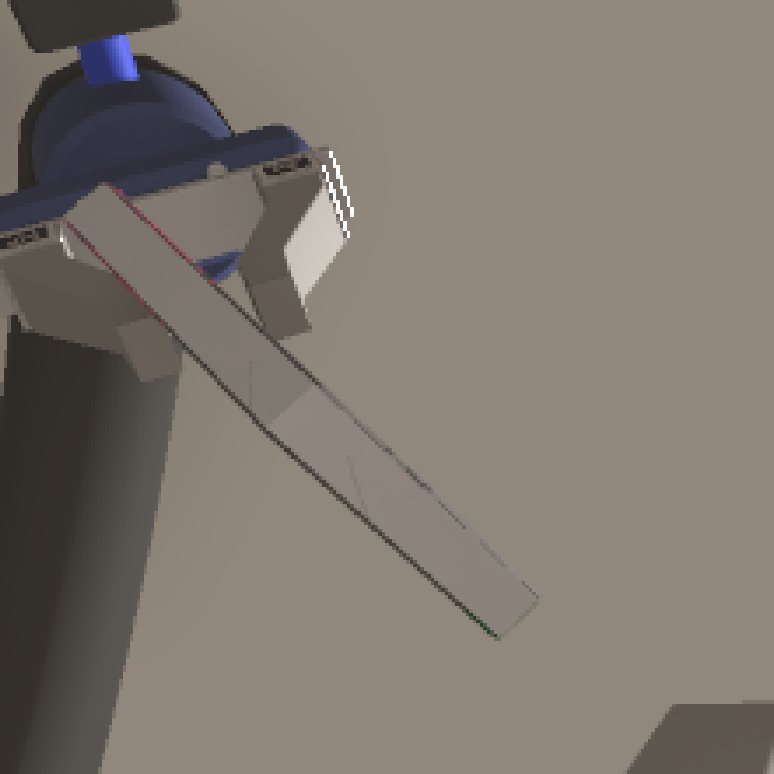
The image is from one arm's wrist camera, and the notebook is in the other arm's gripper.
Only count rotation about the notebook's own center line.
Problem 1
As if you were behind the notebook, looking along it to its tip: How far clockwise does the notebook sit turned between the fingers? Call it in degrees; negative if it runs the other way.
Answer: +22
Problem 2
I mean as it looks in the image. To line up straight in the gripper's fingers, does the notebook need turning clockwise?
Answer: yes
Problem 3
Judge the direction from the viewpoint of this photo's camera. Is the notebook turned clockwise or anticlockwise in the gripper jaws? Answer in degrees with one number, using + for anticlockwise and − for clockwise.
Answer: +22
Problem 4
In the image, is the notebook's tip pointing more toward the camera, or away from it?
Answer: toward
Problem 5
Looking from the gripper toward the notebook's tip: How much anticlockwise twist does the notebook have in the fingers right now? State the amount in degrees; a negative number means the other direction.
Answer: -22
